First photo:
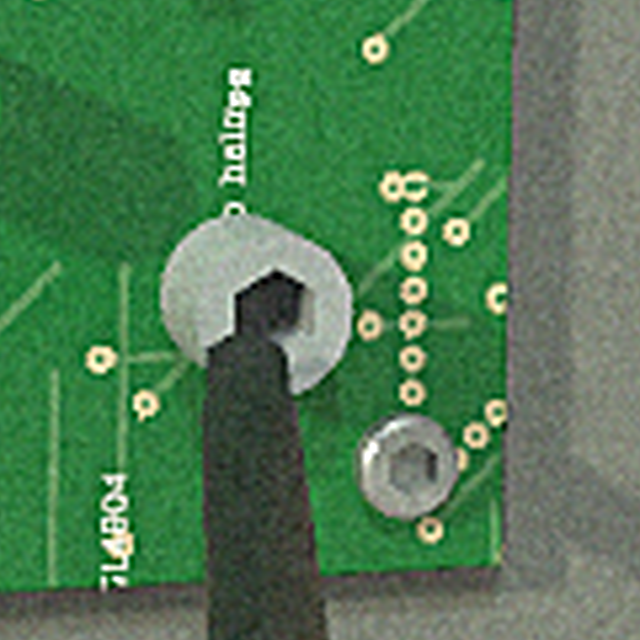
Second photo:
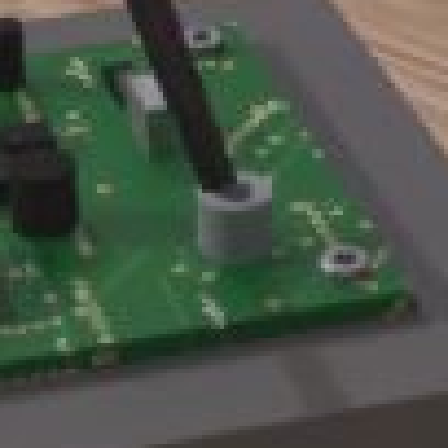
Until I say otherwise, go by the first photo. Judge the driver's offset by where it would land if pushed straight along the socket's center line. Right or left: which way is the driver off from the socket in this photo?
It's off to the left.
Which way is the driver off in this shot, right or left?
It's off to the left.
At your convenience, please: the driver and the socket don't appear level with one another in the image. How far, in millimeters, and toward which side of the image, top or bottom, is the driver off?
Toward the bottom, 2 mm
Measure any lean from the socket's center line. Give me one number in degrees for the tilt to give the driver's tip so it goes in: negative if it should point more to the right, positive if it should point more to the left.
+17°
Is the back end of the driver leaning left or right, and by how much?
Left, 17°
